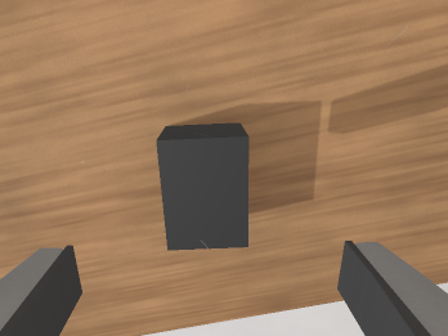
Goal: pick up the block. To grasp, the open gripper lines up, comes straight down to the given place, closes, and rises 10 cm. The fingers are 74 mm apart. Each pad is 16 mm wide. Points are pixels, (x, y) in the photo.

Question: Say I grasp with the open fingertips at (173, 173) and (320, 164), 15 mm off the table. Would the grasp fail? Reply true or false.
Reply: true
